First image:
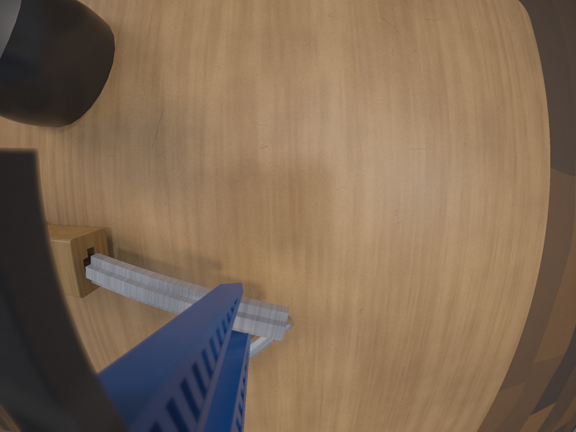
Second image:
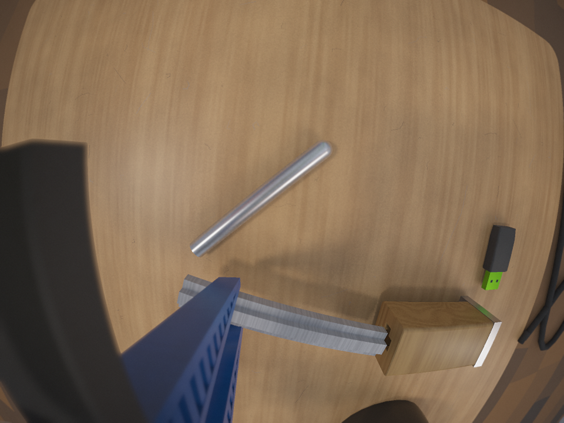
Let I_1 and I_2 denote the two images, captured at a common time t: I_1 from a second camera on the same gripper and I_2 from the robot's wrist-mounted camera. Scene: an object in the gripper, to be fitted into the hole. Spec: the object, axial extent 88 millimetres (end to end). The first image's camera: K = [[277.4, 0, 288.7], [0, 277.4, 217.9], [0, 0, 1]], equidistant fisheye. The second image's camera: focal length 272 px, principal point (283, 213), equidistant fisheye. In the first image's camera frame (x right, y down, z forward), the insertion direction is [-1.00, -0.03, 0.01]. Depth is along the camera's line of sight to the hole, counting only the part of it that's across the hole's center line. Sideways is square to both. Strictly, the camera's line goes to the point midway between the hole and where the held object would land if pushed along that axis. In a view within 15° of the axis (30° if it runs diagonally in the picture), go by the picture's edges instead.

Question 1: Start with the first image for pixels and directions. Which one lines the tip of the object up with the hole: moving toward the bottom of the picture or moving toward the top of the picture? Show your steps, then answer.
Tip at (94, 267), hole at (93, 261)
Gap along the axis ≈ 4.4 mm
Pushed straight in, it lands at (87, 266)
Its miss has a component of 5.6 px toward the bottom of the picture
Scale that way ≈ 2.15 px/mm
Offset = 5.6 / 2.15 = 2.6 mm
So: Up

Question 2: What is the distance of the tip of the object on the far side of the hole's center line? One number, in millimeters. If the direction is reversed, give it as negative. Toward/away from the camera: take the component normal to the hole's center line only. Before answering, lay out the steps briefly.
The first image: tip at (94, 267), hole at (93, 261)
The second image: tip at (379, 341), hole at (384, 337)
Let g be the gap along the axis, d the offset away from the first image's camera, and s the offset downward in the first image
s ≈ 2.6 mm
In the first image it looks 0.9 mm out along the axis: 0.76 g + 0.65 d - 0.01 s = 0.9
In the second image it looks 1.8 mm across the axis (down is positive): -0.84 d - 0.54 s = 1.8
Solving: g = 4.5 mm, d = -3.8 mm
So: -3.8

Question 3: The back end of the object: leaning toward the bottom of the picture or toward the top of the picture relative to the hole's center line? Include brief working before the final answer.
Tip at (94, 267)
50 mm back along its center line: (192, 301)
If it were straight, that would be at (193, 278)
The difference has a component of 22.9 px toward the bottom of the picture
At about 2.52 px/mm, that's 22.9 / 2.52 = 9.1 mm
Its back end leans asin(9.1 / 50) = 10° that way, so its tip points toward the top of the picture
So: Down

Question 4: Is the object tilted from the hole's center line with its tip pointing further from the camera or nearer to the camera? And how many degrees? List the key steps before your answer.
If it were straight, the object would be seen about 50° from end-on
It's seen about 54° from end-on
Its back end leans 54 - 50 = 4° further from the camera, so its tip points nearer to the camera
So: 4° nearer
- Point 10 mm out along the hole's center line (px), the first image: (108, 263)
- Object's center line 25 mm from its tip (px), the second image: (329, 332)
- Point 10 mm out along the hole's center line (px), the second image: (364, 337)
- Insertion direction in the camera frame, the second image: [0.99, 0.13, 0.03]
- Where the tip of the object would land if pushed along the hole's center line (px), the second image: (388, 341)
